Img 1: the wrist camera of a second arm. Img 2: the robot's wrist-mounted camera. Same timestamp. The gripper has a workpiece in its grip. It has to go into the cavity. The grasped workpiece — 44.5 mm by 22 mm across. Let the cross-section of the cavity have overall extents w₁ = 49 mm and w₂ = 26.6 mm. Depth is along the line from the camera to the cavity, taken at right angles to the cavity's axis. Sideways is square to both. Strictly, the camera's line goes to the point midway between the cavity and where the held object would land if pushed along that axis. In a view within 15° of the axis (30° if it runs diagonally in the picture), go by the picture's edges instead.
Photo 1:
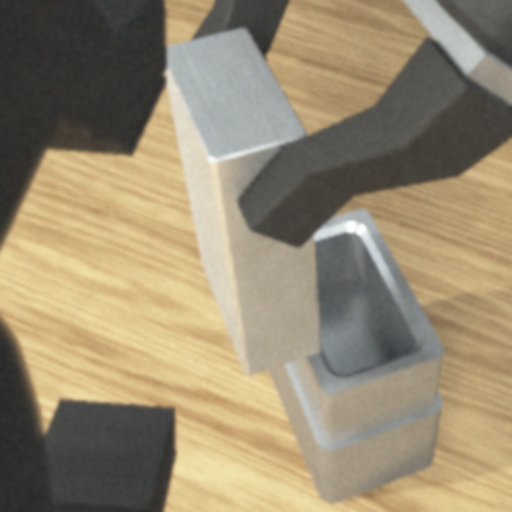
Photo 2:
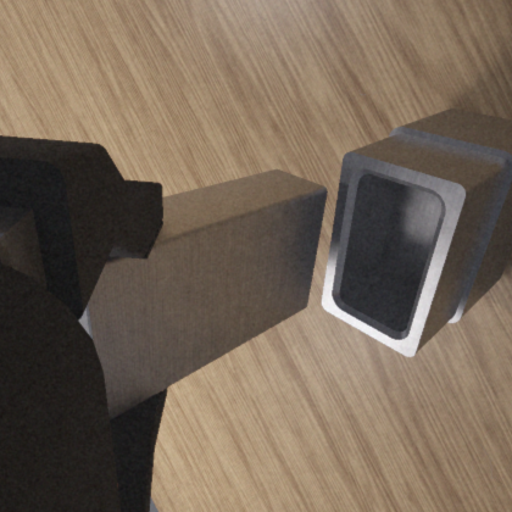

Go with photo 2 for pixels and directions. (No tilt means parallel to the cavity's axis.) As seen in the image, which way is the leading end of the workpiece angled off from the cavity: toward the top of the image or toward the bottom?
bottom
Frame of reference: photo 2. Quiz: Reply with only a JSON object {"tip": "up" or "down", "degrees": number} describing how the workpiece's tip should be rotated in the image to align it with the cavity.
{"tip": "up", "degrees": 2.9}
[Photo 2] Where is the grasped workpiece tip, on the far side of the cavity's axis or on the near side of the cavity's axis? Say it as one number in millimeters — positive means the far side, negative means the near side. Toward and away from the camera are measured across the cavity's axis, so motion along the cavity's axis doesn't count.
19.5
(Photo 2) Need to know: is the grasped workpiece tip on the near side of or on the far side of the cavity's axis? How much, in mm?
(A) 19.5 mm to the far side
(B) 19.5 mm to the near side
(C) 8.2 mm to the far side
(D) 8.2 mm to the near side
A
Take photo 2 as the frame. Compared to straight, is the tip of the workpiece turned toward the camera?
No
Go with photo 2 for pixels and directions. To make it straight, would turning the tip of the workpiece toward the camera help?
Yes
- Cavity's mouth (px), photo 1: (347, 294)
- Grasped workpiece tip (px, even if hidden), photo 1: (259, 305)
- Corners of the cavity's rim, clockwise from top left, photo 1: (278, 248), (357, 224), (421, 345), (336, 374)
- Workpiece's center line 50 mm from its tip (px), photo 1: (242, 178)
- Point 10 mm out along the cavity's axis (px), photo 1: (347, 274)
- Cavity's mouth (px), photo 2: (379, 259)
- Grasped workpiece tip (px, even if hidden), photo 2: (291, 240)
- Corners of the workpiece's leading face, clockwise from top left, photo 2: (275, 169), (327, 188), (306, 307), (263, 282)
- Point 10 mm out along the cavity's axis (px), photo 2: (361, 271)
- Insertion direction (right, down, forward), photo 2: [0.72, -0.38, 0.58]
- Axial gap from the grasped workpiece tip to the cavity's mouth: 10.2 mm
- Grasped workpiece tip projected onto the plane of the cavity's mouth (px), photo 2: (310, 231)
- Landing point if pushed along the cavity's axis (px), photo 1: (261, 325)
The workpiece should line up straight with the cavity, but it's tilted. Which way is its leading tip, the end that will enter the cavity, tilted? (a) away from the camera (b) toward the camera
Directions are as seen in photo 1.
b
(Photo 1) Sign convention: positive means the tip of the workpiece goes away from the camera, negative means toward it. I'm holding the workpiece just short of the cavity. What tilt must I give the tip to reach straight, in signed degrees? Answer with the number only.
4.0
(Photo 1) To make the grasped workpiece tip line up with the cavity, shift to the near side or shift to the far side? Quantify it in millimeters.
Far side, 9.5 mm
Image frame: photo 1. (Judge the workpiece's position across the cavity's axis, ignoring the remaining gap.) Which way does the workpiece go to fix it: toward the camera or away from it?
Away from the camera, 9.5 mm.
